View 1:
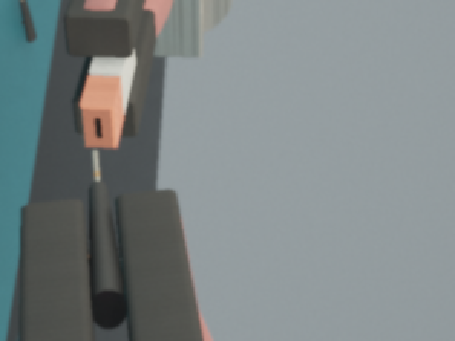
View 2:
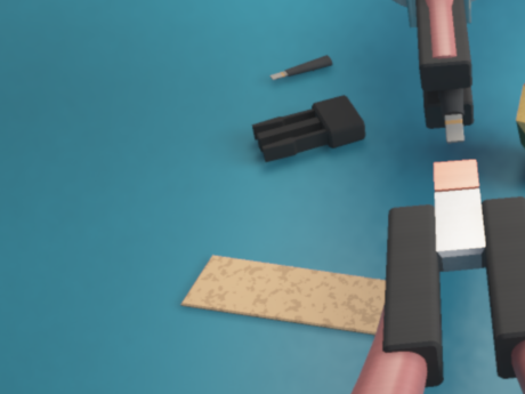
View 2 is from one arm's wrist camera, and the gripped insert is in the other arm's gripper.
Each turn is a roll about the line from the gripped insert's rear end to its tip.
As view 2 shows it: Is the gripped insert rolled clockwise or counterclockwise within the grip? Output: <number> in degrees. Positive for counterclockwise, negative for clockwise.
0
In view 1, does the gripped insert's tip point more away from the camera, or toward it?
away
